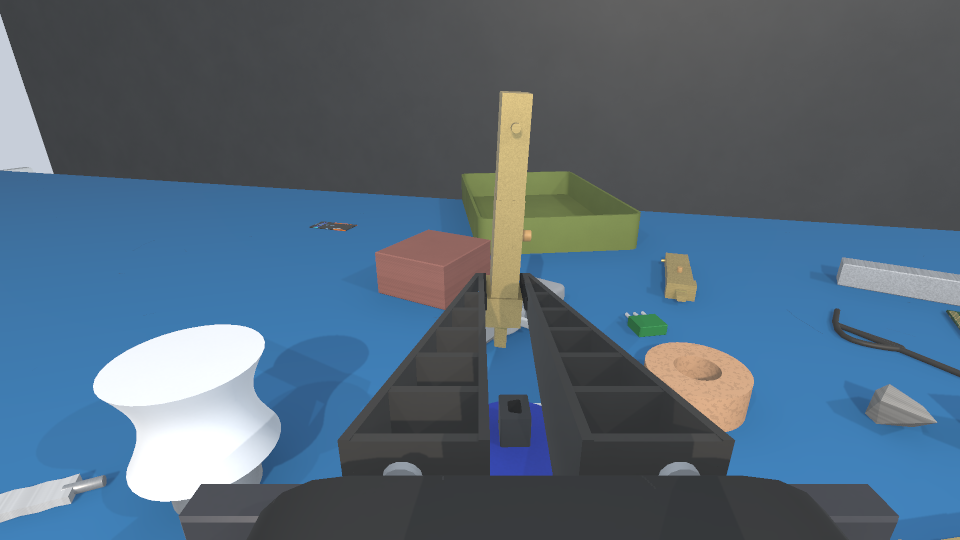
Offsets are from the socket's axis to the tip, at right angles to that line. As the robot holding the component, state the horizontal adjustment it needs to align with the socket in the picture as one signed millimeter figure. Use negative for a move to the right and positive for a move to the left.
-5.5 mm
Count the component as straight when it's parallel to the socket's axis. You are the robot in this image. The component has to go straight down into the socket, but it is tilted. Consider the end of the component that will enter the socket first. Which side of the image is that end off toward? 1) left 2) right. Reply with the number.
1
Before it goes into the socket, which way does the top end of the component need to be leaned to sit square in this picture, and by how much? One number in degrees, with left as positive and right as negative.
2.5°
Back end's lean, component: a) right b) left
a
